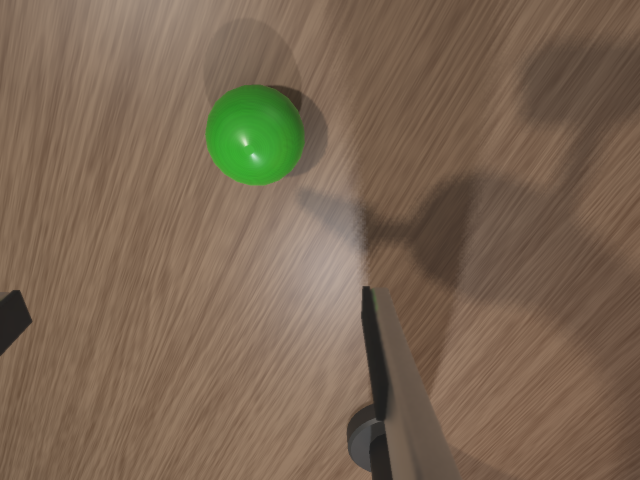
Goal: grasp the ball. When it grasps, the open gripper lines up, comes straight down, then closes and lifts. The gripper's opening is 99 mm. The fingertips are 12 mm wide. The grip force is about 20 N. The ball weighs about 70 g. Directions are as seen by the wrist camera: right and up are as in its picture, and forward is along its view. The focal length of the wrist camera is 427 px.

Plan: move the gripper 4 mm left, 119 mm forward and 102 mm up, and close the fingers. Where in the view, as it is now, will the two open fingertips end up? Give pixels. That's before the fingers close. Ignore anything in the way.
(162, 95) and (334, 94)

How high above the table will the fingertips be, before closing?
39 mm

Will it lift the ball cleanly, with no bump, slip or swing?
No.

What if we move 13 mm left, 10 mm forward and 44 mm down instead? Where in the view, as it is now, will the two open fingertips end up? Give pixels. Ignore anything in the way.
(7, 436) and (317, 433)

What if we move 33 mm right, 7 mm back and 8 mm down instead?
(126, 339) and (480, 335)
